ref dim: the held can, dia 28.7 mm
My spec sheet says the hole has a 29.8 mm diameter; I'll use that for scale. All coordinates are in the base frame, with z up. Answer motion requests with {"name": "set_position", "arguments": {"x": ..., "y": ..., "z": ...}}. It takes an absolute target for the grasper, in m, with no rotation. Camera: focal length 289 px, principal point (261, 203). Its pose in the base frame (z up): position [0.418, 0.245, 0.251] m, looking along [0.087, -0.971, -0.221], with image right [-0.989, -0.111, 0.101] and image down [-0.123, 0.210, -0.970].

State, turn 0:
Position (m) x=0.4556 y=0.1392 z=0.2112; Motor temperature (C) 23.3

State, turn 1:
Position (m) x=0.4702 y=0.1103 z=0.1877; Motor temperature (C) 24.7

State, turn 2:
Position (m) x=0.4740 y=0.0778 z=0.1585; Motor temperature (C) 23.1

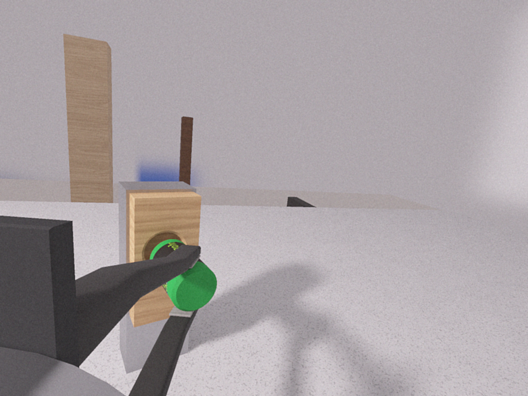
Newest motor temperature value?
23.1 C

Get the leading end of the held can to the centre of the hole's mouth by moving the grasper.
{"name": "set_position", "arguments": {"x": 0.4791, "y": 0.0732, "z": 0.1597}}
